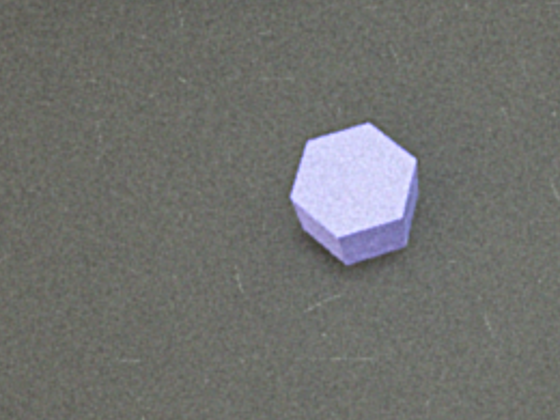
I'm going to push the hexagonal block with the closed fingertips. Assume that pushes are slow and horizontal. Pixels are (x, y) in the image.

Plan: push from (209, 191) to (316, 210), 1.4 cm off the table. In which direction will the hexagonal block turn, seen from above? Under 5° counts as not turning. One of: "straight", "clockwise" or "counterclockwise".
counterclockwise
